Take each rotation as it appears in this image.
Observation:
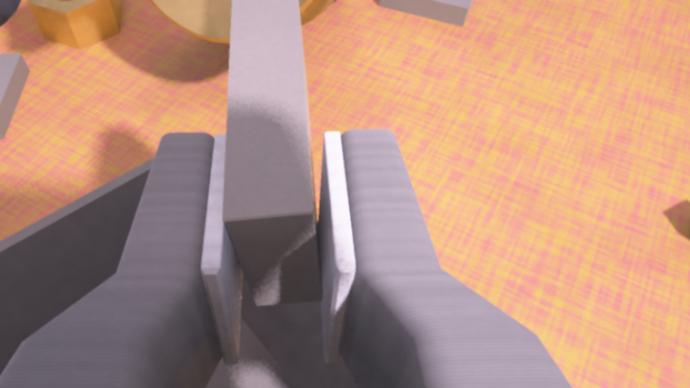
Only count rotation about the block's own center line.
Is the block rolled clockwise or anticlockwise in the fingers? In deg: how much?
6° anticlockwise
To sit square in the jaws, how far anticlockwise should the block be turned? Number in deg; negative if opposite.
-6
